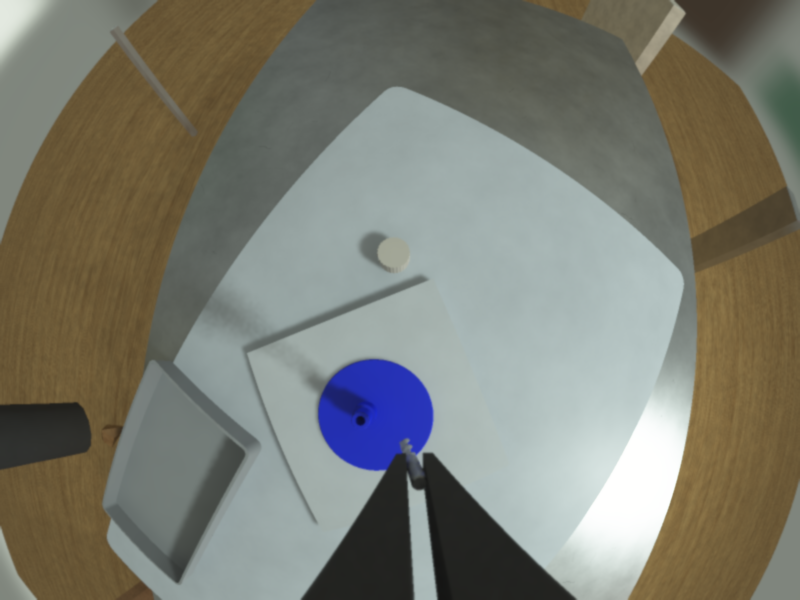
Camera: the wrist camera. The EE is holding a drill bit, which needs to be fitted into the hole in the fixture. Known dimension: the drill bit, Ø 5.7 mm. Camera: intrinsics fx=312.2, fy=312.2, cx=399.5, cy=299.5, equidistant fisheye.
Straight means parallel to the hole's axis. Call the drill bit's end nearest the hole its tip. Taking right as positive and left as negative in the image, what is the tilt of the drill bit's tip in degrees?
-3.8°
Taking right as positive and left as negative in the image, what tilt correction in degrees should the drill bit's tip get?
3.8°
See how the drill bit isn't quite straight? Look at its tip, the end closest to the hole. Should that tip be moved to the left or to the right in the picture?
Right
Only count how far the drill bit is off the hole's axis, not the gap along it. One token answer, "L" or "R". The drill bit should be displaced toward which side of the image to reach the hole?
L
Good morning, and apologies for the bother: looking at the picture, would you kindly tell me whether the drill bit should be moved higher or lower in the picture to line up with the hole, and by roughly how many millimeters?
Higher, by 7.8 mm
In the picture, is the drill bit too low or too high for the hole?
It's too low in the picture.
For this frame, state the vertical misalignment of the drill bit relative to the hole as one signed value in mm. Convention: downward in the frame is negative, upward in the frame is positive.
-7.8 mm
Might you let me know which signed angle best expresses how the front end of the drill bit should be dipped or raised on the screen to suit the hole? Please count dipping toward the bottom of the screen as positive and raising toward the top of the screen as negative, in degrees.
-1.6°
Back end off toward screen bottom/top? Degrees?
Toward screen top, 1.6°
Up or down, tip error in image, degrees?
Down 1.6°
